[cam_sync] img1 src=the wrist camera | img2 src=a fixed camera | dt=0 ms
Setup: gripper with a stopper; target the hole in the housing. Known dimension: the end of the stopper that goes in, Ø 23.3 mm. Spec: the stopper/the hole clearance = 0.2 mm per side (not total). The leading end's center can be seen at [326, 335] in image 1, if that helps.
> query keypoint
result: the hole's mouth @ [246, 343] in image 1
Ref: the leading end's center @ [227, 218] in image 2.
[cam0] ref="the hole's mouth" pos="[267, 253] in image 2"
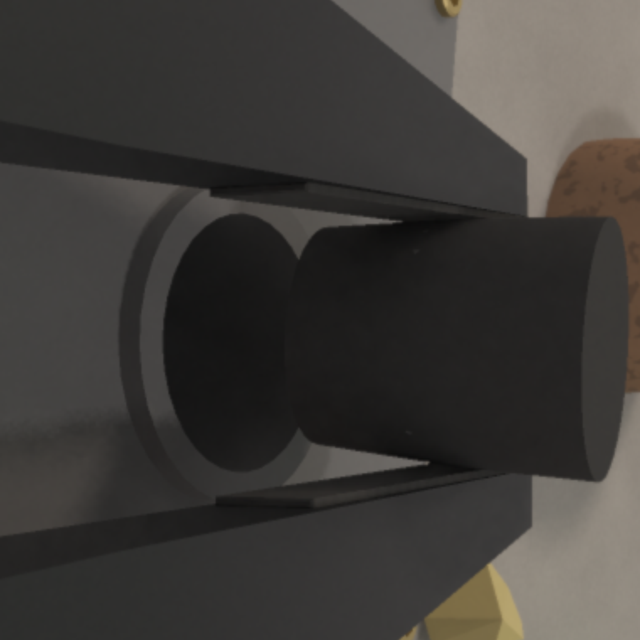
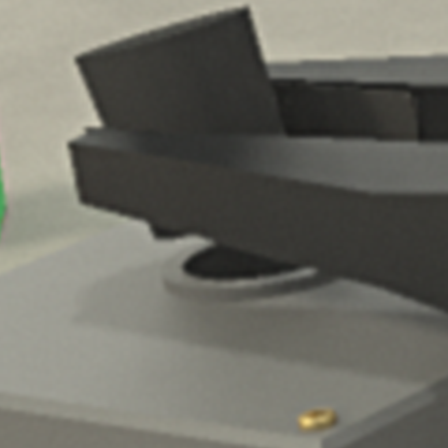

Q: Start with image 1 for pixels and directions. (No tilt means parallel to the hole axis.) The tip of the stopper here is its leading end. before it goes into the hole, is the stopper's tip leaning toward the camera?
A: yes
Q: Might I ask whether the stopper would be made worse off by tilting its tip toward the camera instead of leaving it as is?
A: Yes
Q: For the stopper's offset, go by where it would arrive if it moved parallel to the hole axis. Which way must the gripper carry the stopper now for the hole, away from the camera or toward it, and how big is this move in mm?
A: Toward the camera, 5.2 mm.
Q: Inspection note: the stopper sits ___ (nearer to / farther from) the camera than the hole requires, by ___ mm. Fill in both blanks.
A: Farther from, 5.2 mm
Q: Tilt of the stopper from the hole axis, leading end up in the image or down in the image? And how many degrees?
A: up, 3°
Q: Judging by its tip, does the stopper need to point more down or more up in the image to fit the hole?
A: down
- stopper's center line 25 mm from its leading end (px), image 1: [588, 348]
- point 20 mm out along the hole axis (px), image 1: [443, 343]
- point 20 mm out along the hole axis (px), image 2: [238, 115]
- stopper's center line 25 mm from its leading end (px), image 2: [166, 44]
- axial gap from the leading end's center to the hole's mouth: 5.2 mm
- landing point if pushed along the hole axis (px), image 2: [234, 253]
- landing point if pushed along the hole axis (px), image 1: [278, 335]
